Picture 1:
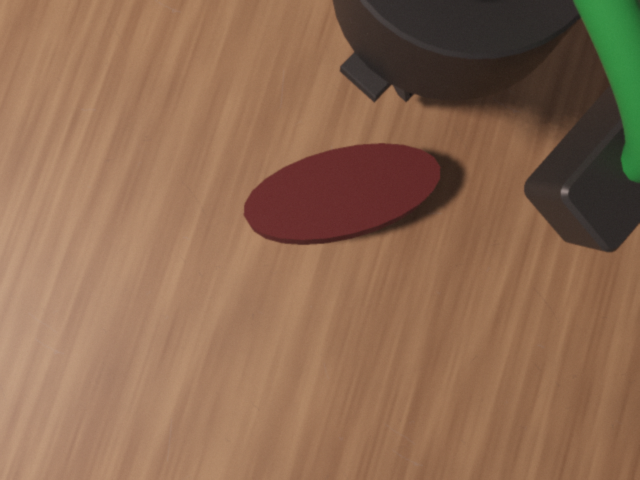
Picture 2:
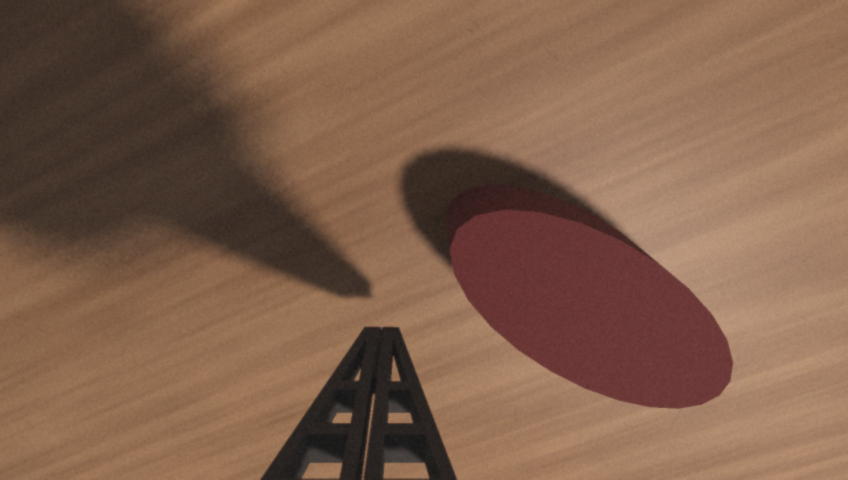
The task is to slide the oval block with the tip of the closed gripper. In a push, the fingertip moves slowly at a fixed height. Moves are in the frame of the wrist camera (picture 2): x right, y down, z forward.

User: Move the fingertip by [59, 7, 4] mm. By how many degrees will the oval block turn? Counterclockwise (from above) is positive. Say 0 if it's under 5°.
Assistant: 12

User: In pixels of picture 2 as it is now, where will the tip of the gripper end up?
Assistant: [571, 354]

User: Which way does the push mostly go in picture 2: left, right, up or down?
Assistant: right

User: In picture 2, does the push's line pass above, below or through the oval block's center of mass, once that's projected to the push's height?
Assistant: Below it

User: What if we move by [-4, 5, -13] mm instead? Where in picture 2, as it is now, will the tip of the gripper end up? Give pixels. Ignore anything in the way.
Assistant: [363, 362]

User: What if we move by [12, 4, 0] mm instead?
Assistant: [420, 349]
